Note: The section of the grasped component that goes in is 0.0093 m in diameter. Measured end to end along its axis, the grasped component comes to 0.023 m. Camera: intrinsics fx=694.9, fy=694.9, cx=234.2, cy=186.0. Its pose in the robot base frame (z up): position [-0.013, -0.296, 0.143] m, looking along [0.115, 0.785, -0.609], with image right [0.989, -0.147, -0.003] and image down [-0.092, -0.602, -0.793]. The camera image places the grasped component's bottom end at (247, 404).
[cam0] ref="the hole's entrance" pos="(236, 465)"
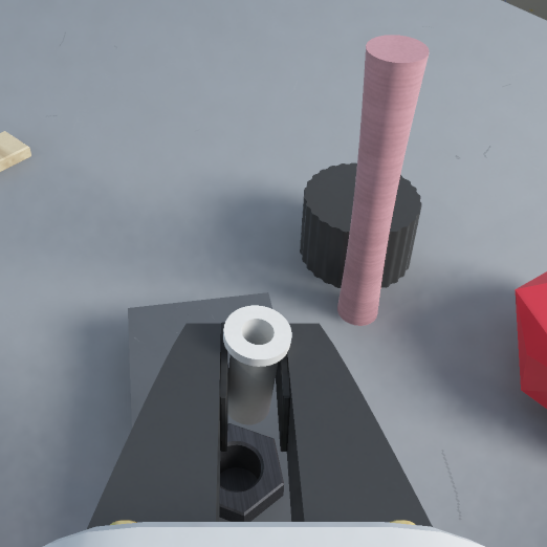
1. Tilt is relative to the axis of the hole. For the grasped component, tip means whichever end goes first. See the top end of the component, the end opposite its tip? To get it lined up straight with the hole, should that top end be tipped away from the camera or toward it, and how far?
Away from the camera, 1.6 degrees.

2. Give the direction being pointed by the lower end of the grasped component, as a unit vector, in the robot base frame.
[-0.07, 0.04, -1.00]

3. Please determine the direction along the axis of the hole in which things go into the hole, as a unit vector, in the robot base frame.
[0.00, 0.00, -1.00]

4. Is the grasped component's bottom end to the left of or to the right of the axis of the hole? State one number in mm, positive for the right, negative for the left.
+2.3

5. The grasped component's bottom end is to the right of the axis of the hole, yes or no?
yes

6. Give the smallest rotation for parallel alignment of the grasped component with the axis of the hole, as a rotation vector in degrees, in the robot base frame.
[-2, -4, 0]

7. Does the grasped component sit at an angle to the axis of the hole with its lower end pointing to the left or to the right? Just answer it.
left

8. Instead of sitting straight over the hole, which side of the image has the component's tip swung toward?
Left
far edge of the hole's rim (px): (236, 443)
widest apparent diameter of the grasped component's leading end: 45 px
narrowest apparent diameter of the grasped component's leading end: 39 px
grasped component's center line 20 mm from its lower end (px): (256, 342)
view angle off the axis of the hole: 30.6 deg
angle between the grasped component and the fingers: 81.9 deg
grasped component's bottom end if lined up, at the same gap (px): (236, 406)
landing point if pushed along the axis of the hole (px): (246, 464)
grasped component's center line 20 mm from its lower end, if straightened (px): (248, 340)
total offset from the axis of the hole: 2.3 mm
